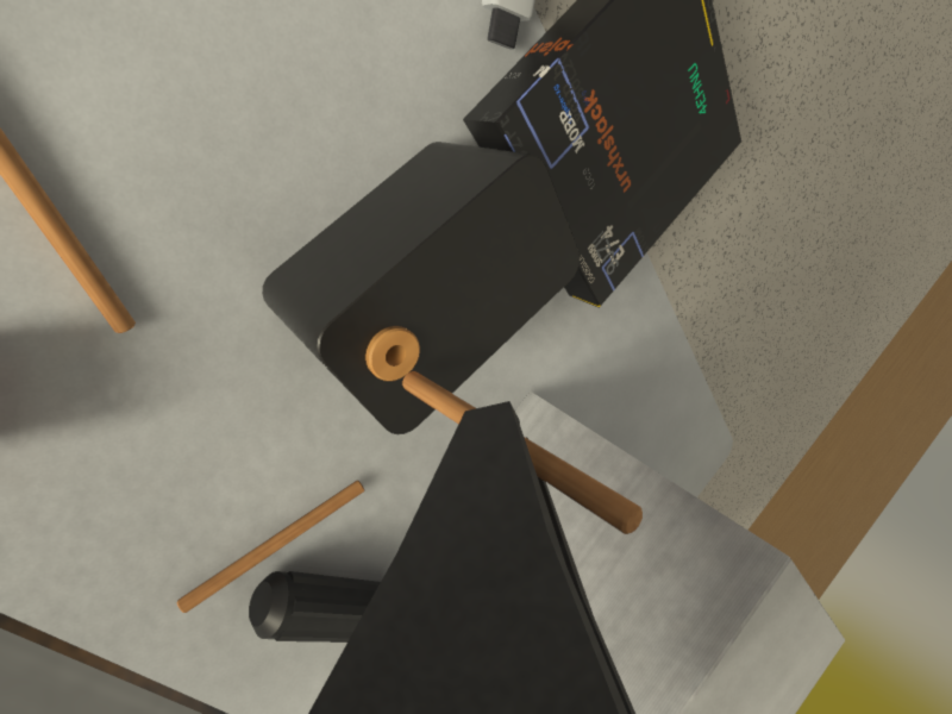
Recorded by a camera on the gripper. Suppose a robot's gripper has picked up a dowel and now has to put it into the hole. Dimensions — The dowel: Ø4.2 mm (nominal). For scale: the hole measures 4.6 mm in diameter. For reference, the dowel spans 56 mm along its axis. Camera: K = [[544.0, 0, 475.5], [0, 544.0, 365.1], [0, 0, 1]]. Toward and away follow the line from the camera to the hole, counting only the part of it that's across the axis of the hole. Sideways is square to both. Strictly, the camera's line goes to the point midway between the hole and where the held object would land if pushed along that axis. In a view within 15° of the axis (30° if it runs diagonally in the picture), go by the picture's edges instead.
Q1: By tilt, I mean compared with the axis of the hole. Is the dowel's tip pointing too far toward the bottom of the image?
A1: Yes
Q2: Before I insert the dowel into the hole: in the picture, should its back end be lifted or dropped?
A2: Dropped
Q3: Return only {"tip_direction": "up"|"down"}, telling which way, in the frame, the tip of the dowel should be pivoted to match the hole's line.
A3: {"tip_direction": "up"}
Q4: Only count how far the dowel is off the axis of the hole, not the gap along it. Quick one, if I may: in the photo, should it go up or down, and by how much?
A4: Up, 2.0 mm
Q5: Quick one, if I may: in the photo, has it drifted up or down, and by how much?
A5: Down, 2.0 mm
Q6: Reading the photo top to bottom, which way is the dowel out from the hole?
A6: Toward the bottom
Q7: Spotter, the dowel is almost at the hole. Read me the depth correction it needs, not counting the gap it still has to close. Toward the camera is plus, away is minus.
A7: +5.7 mm
